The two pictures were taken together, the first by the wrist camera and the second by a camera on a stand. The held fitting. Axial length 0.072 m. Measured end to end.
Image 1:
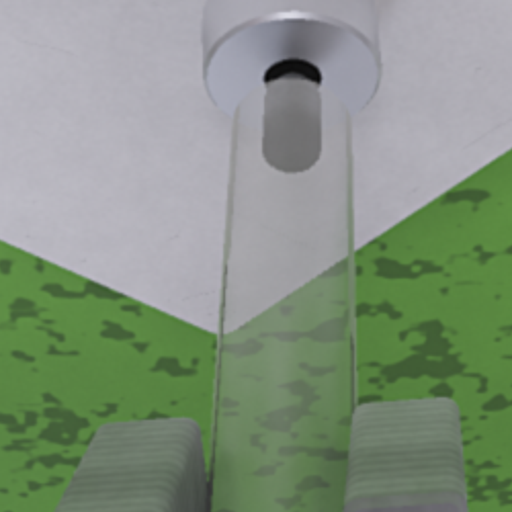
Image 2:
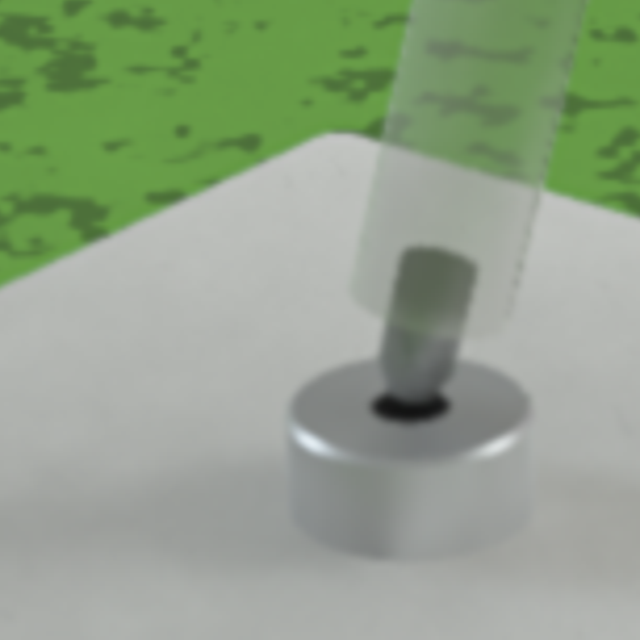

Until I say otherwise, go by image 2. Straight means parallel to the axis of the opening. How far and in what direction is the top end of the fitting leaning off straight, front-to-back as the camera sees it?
3.5° away from the camera
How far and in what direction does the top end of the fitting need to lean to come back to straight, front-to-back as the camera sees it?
3.5° toward the camera
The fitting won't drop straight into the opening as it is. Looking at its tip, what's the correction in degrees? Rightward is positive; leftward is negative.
+13.2°
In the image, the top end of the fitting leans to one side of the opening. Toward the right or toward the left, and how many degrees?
Toward the right, 13.2°
